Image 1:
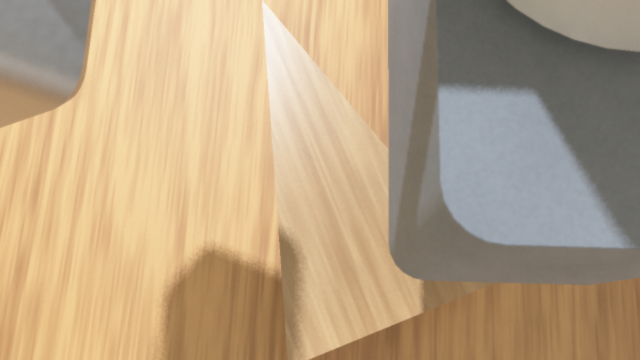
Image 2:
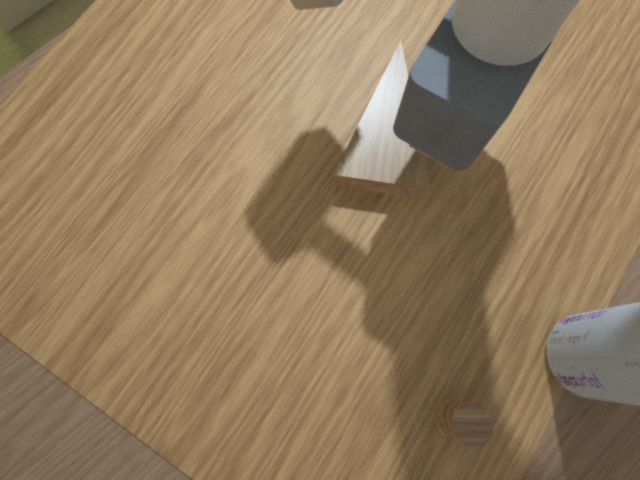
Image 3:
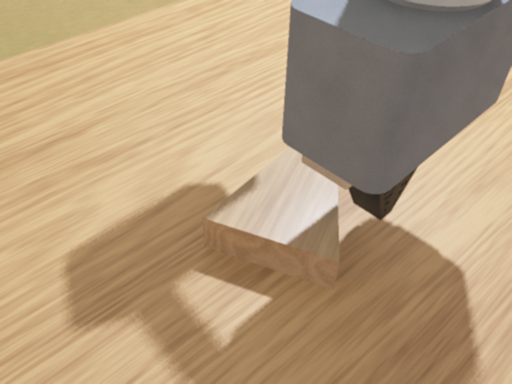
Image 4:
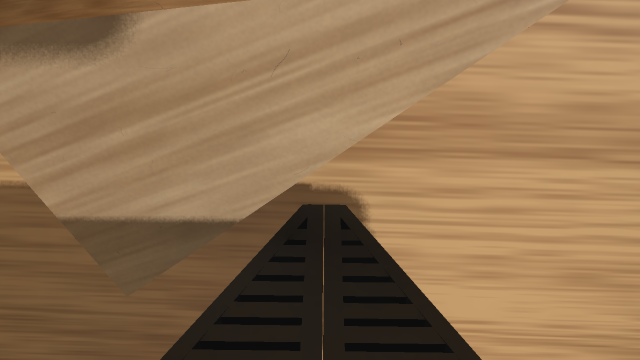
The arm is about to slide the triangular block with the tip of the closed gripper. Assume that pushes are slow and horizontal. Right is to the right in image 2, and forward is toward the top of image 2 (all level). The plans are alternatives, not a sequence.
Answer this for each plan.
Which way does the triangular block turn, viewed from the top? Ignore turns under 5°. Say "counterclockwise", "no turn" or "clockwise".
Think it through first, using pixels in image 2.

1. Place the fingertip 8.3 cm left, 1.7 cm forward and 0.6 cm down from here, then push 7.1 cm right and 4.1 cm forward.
Center of mass: [386, 138]
Path: [324, 116] to [419, 66]
Looking along the push, its line passes 3.9 cm left of the center of mass.
Pushing on the left turns it clockwise.
Answer: clockwise

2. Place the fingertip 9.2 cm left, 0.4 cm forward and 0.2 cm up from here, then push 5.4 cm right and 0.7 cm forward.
Center of mass: [386, 138]
Path: [311, 127] to [387, 117]
Looking along the push, its line passes 1.3 cm left of the center of mass.
Pushing on the left turns it clockwise.
Answer: clockwise

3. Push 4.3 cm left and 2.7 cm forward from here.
Center of mass: [386, 138]
Path: [442, 133] to [380, 99]
Looking along the push, its line passes 2.3 cm right of the center of mass.
Pushing on the right turns it counterclockwise.
Answer: counterclockwise

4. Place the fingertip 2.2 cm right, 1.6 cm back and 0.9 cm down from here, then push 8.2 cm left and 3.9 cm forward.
Center of mass: [386, 138]
Path: [471, 159] to [355, 109]
Looking along the push, its line passes 1.5 cm right of the center of mass.
Pushing on the right turns it counterclockwise.
Answer: counterclockwise

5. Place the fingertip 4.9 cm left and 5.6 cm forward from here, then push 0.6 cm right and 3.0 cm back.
Center of mass: [386, 138]
Path: [370, 63] to [380, 99]
Looking along the push, its line passes 0.2 cm left of the center of mass.
The fingertip meets that side 53° from head-on, so it slides along it, and the force ends up left of the center of mass.
That turns it clockwise.
Answer: clockwise
